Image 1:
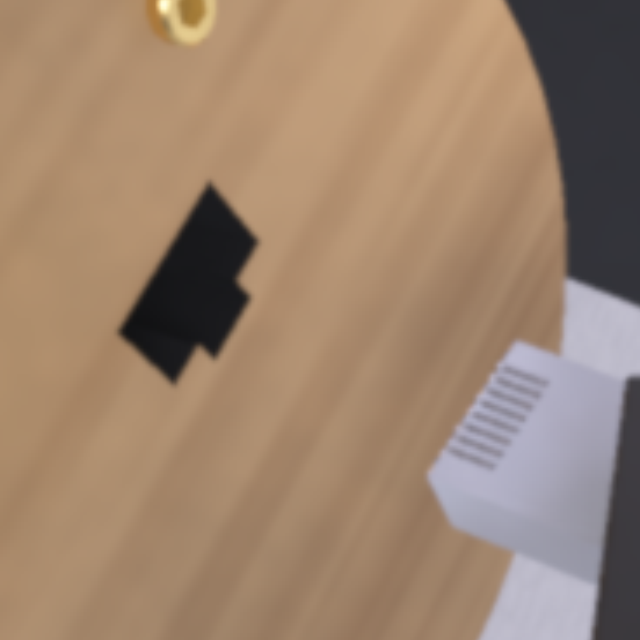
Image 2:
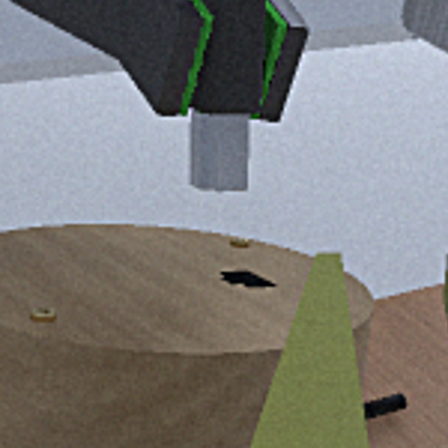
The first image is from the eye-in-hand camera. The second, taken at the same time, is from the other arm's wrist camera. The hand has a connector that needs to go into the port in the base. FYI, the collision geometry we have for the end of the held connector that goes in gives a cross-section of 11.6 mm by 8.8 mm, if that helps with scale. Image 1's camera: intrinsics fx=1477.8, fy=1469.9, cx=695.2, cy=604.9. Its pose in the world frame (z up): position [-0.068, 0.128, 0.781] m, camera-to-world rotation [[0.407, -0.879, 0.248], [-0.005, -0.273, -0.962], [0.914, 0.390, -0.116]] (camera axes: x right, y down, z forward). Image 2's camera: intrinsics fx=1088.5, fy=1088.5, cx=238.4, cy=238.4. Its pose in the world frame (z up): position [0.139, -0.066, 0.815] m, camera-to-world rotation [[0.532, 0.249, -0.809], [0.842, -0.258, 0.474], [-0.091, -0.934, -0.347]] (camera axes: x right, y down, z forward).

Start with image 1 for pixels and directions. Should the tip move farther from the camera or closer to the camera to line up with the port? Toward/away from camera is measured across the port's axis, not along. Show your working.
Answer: Image 1: tip at (481, 432), port at (191, 285)
Image 2: tip at (219, 185), port at (248, 279)
Let g be the gap along the axis, d the offset away from image 1's camera, and s the offset downward in image 1
s ≈ 3.4 mm
In image 1 it looks 20.1 mm out along the axis: 0.76 g + 0.64 d - 0.01 s = 20.1
In image 2 it looks 17.7 mm out along the axis: 0.96 g - 0.22 d + 0.16 s = 17.7
Solving: g = 19.7 mm, d = 8.0 mm
=> Closer

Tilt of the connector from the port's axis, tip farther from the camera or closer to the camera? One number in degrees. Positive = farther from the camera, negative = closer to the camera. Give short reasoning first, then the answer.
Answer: If it were straight, the connector would be seen about 61° from end-on
It's seen about 64° from end-on
Its back end leans 64 - 61 = 3° farther from the camera, so its tip points closer to the camera
=> -3

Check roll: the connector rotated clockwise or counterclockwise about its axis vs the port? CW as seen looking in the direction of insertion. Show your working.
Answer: Across its tip, its midline runs from (436, 500) to (523, 368)
Matched to the port, that would run from (440, 505) to (520, 362)
So it's rolled about 8° clockwise
=> Clockwise
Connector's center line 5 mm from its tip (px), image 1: (544, 458)
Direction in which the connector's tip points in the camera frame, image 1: [-0.89, -0.37, 0.28]
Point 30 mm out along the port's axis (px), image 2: (262, 134)
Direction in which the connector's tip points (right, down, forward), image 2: [-0.03, 0.97, 0.24]
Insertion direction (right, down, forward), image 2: [-0.09, 0.97, 0.24]
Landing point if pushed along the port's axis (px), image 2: (211, 281)
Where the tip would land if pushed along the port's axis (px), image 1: (250, 355)

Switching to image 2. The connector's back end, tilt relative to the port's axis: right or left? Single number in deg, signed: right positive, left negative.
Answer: -4

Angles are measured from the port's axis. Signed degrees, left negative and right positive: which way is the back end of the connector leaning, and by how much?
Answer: -4°
